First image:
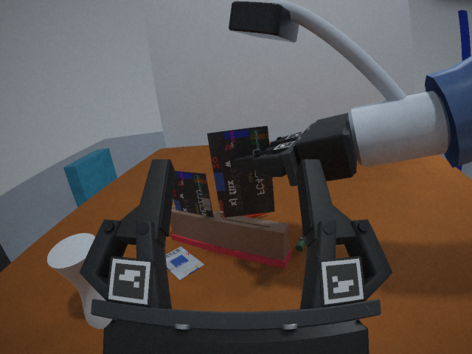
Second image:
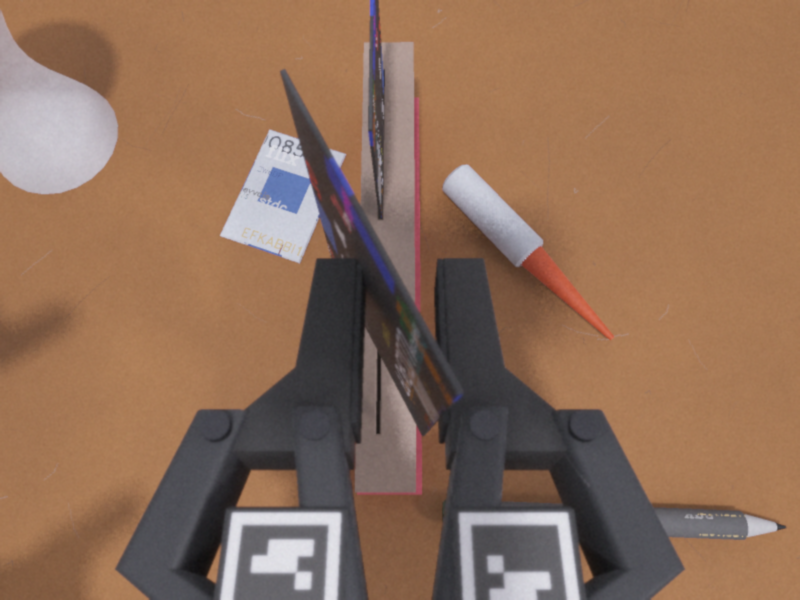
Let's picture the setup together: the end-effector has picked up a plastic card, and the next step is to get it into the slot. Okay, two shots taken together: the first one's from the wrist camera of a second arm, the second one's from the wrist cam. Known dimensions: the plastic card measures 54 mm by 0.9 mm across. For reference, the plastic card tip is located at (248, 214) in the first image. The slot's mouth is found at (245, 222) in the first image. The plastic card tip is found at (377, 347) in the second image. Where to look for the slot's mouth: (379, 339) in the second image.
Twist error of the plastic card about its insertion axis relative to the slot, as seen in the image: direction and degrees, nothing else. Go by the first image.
counterclockwise 28°
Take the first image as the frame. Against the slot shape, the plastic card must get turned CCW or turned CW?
CW
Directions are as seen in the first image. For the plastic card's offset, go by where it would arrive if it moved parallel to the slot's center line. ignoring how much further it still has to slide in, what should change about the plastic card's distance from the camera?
make it farther
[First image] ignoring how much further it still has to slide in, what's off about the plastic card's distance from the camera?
it's too close
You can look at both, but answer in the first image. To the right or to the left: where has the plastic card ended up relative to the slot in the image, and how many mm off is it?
To the right, 3.8 mm
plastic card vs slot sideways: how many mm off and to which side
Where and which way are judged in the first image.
3.8 mm, right
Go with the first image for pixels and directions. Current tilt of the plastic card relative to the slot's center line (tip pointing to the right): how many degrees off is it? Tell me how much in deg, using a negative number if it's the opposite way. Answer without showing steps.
0
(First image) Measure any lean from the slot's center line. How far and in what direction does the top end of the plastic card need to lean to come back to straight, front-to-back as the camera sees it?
2° toward the camera
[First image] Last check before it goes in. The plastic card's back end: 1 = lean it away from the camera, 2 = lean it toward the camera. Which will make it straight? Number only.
2
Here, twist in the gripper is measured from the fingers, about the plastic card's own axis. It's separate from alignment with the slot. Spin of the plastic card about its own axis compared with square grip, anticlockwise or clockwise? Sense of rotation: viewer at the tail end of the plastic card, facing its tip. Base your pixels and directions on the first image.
anticlockwise
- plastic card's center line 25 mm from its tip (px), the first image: (245, 192)
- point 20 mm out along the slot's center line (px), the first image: (243, 205)
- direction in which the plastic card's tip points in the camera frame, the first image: [0.13, 0.93, 0.35]
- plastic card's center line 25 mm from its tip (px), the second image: (375, 325)
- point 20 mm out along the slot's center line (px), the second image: (375, 325)
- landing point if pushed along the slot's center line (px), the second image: (379, 354)
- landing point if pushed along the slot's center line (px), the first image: (249, 223)
